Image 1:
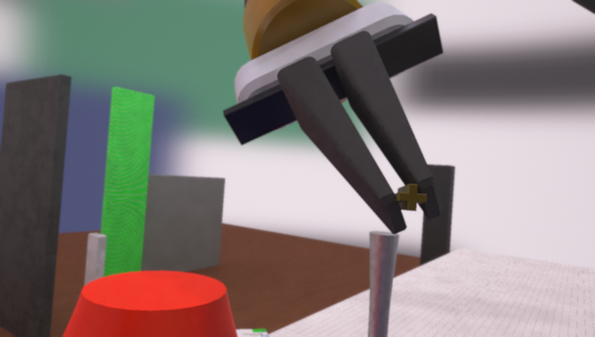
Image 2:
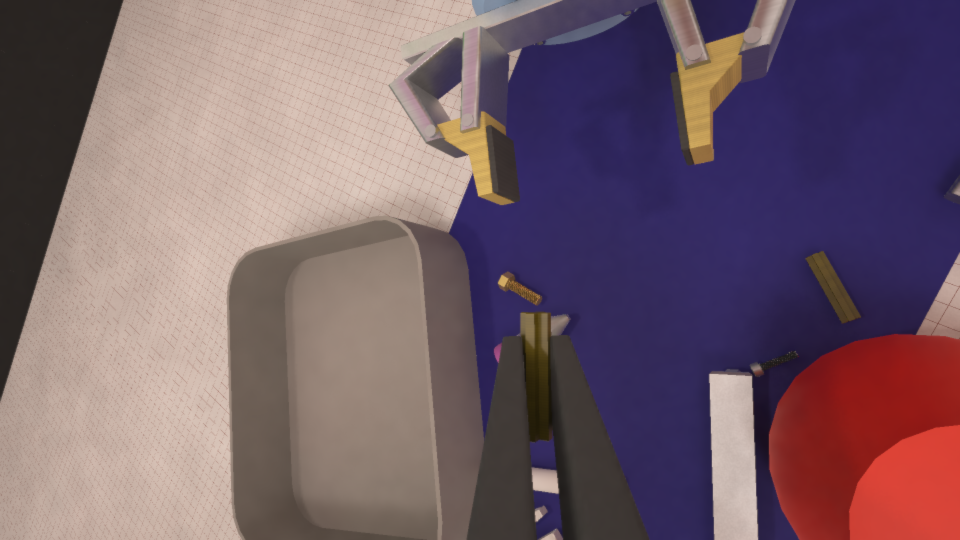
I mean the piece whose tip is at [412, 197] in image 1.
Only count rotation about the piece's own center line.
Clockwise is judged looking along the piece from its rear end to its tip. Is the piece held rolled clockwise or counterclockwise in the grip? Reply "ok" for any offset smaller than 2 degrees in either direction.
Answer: Counterclockwise
